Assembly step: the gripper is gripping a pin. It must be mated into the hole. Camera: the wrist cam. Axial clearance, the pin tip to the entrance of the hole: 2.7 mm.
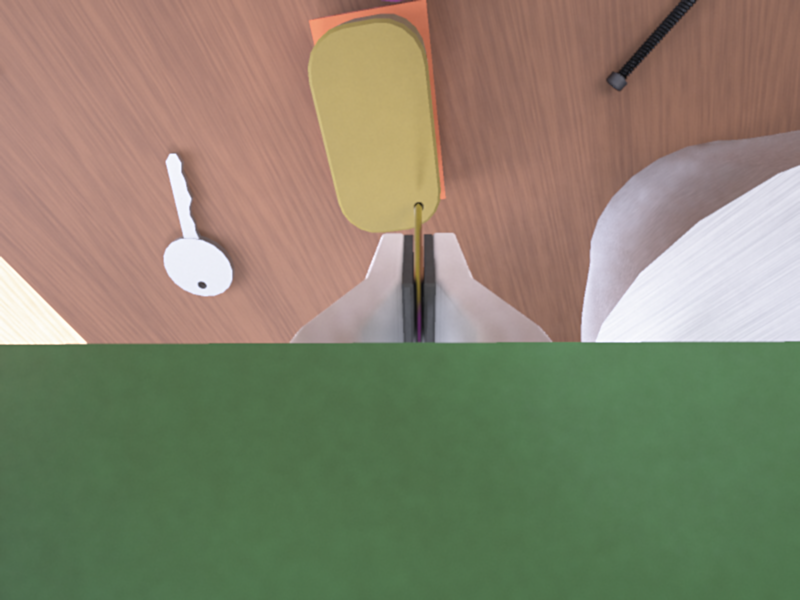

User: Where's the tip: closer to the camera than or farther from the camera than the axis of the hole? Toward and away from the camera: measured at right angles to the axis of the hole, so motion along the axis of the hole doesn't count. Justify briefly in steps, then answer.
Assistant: Tip at (418, 204), hole at (418, 206)
Gap along the axis ≈ 2.7 mm
Pushed straight in, it lands at (418, 200)
Its miss has a component of 6.5 px closer to the camera
Scale that way ≈ 3.26 px/mm
Offset = 6.5 / 3.26 = 2.0 mm
=> Closer
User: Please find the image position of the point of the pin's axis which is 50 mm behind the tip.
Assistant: (418, 308)
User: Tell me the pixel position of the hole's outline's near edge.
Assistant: (418, 202)
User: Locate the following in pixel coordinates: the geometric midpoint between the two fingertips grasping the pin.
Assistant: (418, 278)
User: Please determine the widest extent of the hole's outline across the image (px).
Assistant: 10 px
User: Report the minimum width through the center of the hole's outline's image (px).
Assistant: 10 px
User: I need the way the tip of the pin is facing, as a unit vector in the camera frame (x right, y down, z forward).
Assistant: [0.03, -0.58, 0.82]
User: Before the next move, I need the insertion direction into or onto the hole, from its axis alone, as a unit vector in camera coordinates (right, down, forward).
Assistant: [0.03, -0.58, 0.82]
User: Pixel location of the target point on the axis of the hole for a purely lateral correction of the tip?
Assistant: (418, 210)
